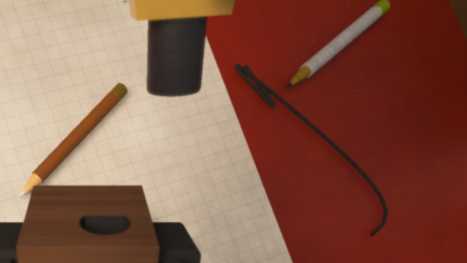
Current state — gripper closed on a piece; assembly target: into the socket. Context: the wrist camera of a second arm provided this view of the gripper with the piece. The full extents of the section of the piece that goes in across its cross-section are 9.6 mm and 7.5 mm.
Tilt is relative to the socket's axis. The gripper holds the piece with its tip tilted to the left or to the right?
The tip is tilted to the right.
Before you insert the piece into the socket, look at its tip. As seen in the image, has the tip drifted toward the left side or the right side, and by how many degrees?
The right side, 3 degrees
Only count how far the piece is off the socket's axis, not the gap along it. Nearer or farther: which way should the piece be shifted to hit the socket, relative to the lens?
Nearer
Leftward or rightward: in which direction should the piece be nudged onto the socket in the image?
Leftward
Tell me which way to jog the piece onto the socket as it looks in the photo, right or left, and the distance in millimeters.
Left, 11.4 millimeters
